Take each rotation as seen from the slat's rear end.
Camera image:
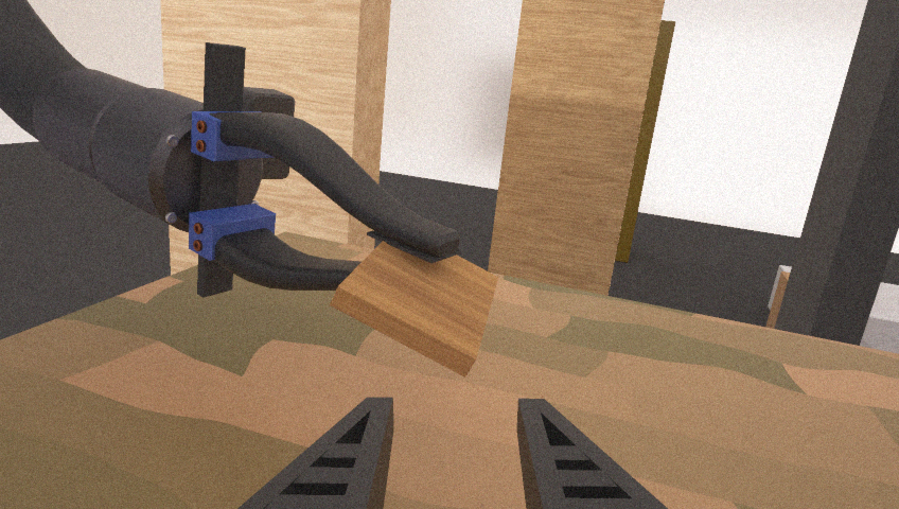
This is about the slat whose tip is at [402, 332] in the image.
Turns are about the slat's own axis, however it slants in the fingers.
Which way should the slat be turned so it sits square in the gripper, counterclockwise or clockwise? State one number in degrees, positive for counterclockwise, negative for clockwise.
-16
